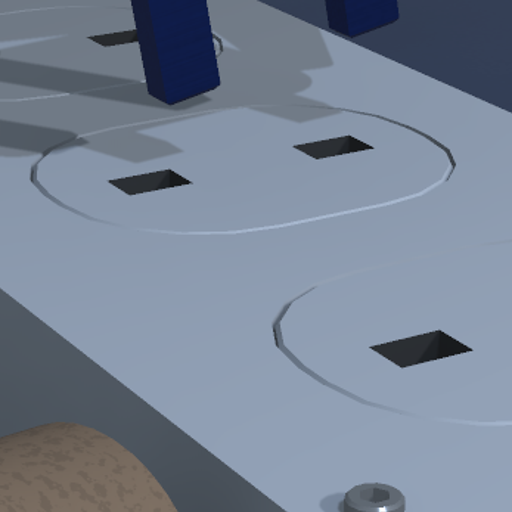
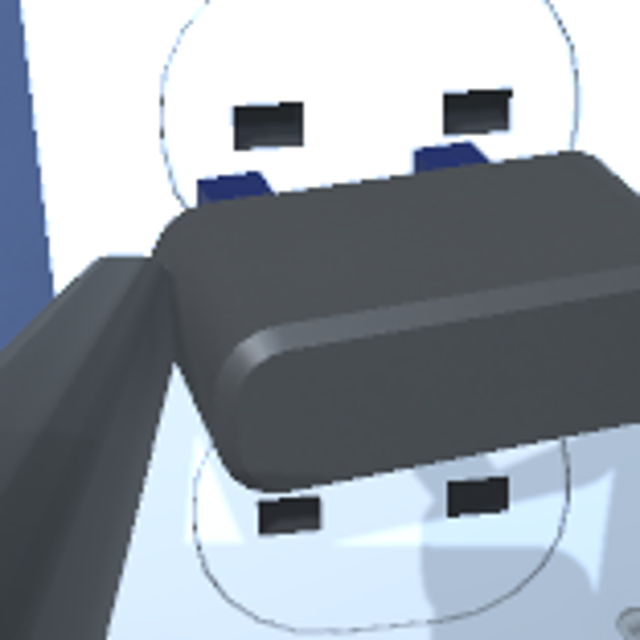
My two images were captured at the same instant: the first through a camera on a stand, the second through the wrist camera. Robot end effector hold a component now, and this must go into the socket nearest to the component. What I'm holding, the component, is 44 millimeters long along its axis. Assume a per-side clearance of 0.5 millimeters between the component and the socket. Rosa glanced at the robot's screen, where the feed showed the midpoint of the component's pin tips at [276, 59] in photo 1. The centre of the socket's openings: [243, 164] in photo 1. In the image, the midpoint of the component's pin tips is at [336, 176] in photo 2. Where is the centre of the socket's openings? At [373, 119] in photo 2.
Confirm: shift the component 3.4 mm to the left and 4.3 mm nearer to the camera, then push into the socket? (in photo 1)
Not yet. Tilt the component's tail end 9.0° to the right and 4.8° further from the camera, pivoting on its tip. Then make that move, and push it straight in.

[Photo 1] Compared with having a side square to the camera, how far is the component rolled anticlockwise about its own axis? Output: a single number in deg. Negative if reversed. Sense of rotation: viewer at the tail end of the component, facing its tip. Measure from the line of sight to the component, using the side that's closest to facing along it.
28.3
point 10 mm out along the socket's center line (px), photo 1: [243, 71]
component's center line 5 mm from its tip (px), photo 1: [269, 14]
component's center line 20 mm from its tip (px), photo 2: [399, 258]
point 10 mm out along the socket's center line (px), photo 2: [386, 154]
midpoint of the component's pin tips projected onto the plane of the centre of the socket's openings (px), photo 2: [325, 140]
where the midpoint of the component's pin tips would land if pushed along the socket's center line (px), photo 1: [275, 150]

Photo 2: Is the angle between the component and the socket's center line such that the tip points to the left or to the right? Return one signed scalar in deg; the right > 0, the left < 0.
-9.7

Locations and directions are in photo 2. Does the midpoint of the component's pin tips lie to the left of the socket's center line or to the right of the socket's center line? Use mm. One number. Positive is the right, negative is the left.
-5.4

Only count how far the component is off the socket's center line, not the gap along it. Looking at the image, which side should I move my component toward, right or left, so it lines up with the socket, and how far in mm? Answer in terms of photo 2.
Right, 5.4 mm
